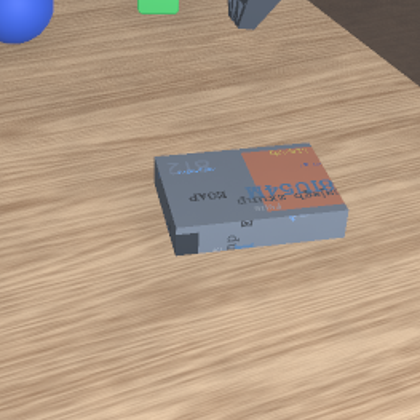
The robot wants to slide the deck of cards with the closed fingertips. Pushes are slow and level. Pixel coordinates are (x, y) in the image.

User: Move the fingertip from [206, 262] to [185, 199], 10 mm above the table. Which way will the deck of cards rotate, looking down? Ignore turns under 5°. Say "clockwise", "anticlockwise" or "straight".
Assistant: clockwise
